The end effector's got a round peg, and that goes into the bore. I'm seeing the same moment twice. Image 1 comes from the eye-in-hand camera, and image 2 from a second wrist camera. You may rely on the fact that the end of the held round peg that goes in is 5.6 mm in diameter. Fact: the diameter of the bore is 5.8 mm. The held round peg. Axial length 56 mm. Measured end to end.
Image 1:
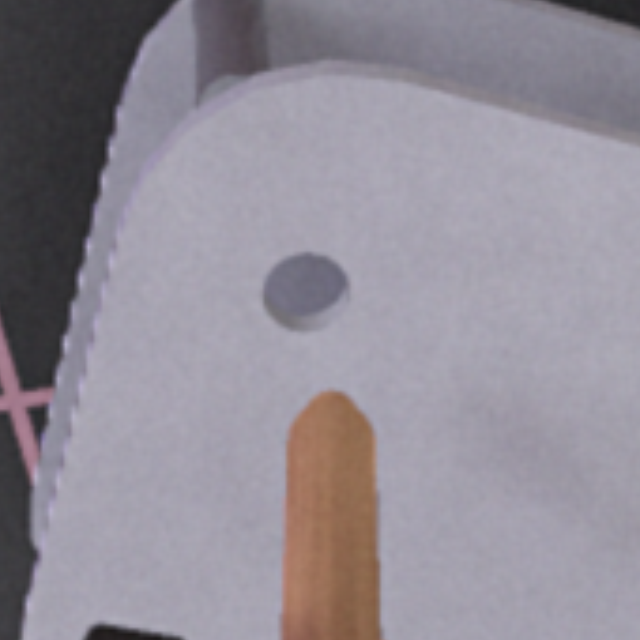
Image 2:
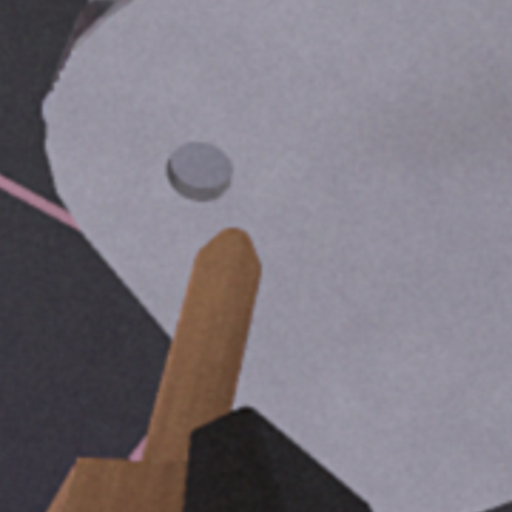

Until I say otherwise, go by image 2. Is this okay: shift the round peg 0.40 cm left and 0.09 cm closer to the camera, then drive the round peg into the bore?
Not yet. Tilt the round peg's rear end 4 degrees closer to the camera, pivoting on its tip. Then make that move, and push it straight in.
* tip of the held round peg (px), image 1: [331, 410]
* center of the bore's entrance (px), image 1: [306, 293]
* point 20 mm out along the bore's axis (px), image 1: [328, 472]
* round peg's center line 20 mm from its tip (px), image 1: [331, 612]
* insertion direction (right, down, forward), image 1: [-0.07, -0.71, 0.70]
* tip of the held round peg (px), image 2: [234, 242]
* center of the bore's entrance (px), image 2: [199, 172]
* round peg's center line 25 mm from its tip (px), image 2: [180, 462]
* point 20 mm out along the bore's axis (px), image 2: [166, 315]
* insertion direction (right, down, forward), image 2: [0.15, -0.74, 0.66]
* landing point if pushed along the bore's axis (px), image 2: [243, 190]
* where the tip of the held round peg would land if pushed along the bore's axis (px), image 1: [323, 346]
